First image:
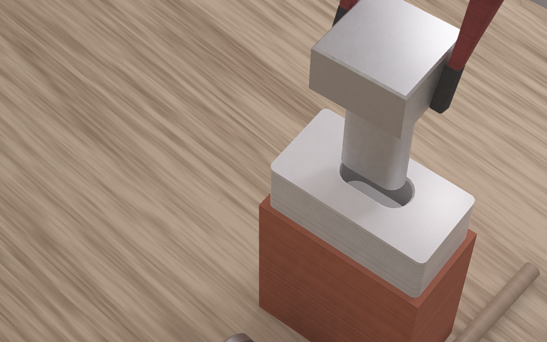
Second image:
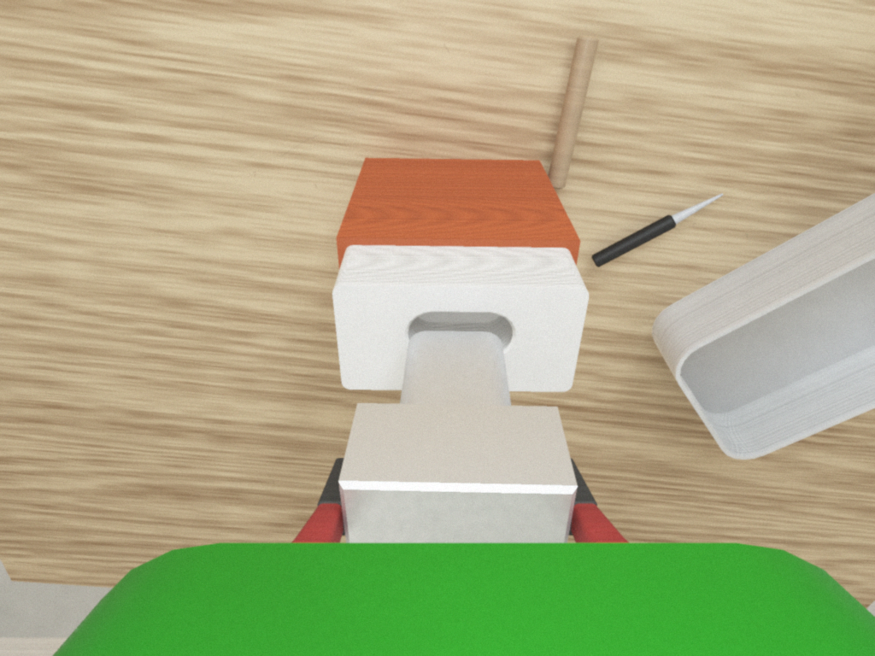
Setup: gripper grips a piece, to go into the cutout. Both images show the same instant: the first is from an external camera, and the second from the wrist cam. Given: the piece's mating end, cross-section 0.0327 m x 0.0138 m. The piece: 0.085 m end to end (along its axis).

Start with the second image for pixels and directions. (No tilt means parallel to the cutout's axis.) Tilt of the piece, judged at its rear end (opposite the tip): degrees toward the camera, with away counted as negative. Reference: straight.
3°
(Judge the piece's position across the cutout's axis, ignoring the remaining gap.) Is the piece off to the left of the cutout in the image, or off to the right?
It's off to the left.
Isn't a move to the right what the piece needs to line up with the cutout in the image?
Yes
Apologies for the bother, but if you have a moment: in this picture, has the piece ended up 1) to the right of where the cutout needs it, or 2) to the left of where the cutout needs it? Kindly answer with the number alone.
2
